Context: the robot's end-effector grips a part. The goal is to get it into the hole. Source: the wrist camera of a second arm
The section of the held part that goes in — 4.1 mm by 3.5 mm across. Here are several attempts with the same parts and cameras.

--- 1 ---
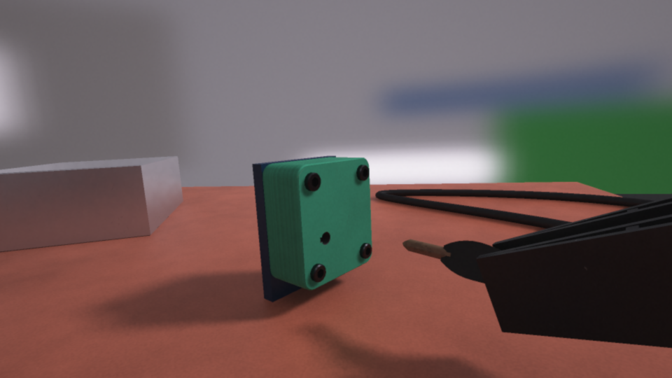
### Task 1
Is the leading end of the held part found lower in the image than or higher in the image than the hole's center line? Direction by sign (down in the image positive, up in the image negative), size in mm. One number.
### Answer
-3.2

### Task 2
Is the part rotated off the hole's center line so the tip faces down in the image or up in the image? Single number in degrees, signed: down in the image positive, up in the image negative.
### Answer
-3

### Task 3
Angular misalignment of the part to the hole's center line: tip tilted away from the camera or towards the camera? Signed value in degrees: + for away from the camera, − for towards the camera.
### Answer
7

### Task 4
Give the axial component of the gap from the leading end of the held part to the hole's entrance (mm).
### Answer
25.1 mm

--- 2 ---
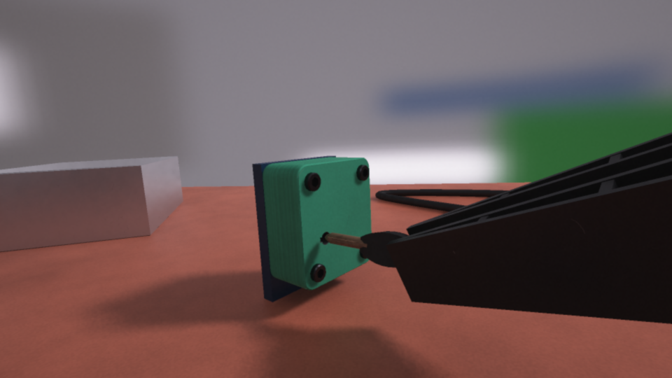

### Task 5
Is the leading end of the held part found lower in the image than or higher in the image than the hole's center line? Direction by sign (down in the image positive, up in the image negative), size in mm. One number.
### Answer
-0.4

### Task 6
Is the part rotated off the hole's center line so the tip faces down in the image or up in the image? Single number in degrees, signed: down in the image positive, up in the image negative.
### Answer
1

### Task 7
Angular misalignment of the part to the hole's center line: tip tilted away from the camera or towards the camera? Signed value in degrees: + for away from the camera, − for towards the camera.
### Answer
-5

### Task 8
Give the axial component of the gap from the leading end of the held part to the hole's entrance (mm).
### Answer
2.2 mm

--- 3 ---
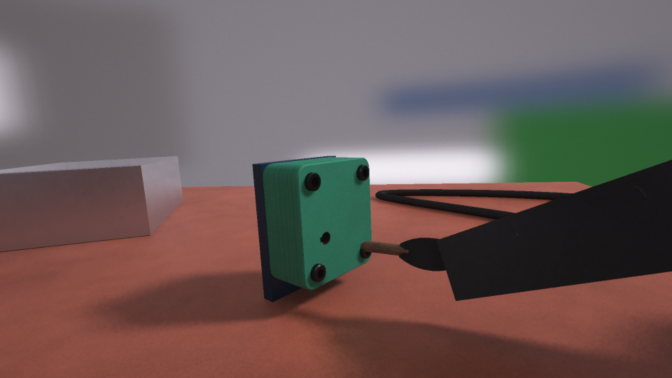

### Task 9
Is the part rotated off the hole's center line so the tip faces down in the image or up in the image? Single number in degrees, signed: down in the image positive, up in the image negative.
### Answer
5

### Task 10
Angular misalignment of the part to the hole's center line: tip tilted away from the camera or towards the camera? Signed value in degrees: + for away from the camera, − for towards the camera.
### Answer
-11

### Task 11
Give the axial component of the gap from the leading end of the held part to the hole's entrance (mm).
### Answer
9.5 mm

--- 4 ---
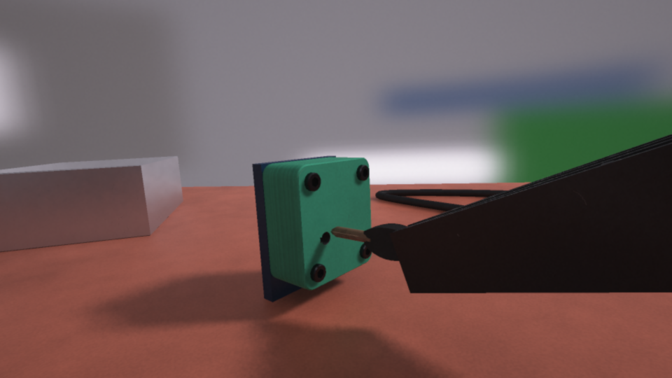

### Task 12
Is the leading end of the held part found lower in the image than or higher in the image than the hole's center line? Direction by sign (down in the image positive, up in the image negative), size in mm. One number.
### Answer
-2.9

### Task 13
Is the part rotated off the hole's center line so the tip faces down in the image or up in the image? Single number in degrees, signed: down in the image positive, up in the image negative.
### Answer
1

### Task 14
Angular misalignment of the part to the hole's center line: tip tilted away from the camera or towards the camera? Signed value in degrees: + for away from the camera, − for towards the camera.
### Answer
-2

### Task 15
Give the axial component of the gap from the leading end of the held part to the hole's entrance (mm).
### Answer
1.5 mm

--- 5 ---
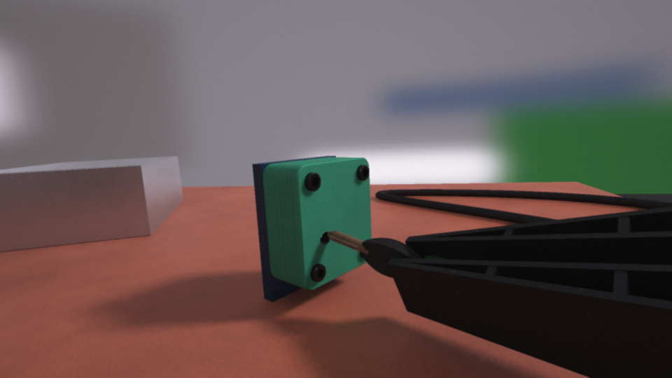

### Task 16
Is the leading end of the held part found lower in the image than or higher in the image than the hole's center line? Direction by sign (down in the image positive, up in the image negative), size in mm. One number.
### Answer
-1.7

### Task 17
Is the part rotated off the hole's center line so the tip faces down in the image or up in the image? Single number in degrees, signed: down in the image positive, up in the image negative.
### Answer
-8

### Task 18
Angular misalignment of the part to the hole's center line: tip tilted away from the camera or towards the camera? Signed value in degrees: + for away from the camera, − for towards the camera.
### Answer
-10

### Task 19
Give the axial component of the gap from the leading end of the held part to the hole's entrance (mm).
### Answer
0.9 mm
